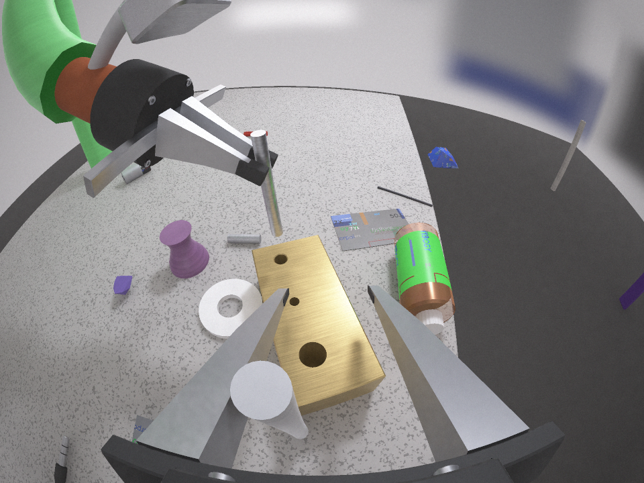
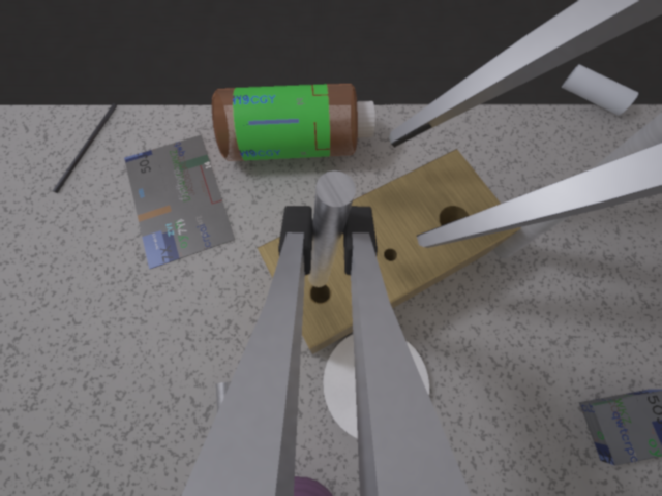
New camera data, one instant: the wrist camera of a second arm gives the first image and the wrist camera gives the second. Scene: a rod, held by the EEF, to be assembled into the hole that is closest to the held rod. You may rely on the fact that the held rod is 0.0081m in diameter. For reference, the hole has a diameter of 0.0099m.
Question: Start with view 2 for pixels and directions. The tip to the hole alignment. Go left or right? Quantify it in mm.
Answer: right, 1 mm

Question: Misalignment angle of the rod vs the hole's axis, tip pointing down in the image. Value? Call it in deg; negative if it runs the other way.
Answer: -2

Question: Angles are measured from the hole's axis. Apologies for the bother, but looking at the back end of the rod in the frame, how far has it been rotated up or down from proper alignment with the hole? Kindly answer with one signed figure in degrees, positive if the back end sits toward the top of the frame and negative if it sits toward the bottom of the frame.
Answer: -2°

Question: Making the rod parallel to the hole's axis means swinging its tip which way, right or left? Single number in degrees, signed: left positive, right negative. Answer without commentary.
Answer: -4

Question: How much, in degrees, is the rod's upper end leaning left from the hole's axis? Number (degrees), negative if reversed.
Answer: -4

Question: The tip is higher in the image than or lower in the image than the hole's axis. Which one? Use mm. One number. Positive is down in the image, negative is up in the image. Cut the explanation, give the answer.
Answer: 0

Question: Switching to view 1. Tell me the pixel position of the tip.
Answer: (277, 232)

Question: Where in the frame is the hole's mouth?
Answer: (280, 258)

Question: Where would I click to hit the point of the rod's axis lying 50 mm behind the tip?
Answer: (265, 173)

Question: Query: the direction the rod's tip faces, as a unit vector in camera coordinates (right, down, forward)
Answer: [0.02, 0.66, 0.75]

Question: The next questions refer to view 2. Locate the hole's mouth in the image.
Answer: (320, 292)

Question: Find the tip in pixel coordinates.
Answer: (318, 277)

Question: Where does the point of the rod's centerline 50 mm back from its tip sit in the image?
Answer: (326, 233)

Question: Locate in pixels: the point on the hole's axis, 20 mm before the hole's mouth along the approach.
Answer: (319, 282)

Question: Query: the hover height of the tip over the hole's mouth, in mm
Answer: 27 mm

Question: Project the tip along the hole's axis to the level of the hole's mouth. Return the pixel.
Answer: (319, 292)

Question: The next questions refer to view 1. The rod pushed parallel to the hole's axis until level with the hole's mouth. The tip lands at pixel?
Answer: (281, 258)

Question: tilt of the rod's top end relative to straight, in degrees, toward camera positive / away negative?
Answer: +3°

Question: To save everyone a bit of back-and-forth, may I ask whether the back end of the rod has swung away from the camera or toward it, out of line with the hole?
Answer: Toward
